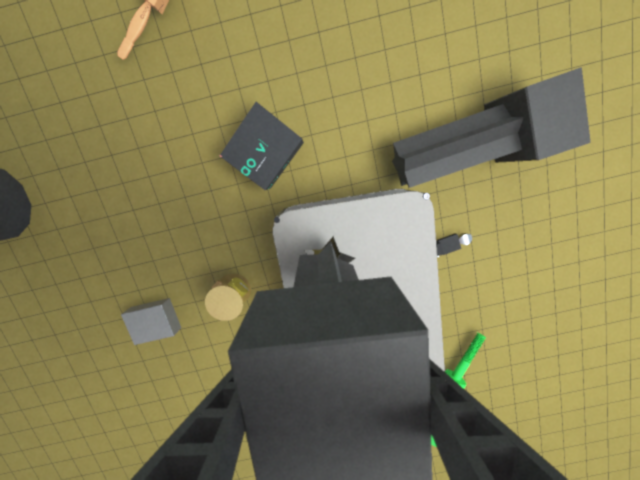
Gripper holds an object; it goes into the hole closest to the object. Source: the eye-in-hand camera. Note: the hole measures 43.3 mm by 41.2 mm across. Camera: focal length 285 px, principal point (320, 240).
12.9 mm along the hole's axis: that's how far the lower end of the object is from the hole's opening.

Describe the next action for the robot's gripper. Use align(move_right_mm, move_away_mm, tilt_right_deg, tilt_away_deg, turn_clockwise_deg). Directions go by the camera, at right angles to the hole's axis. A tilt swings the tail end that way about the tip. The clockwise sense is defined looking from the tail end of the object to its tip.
align(3.5, -0.3, 0, -1, -2)
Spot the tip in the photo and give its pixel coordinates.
(324, 268)
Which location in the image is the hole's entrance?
(328, 262)
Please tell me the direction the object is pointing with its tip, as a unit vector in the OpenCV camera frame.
[-0.01, -0.24, 0.97]
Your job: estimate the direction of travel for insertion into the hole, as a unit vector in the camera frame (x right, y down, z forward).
[-0.01, -0.23, 0.97]
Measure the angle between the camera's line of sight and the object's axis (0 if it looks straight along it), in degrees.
20 deg
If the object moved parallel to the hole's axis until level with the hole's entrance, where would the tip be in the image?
(324, 263)
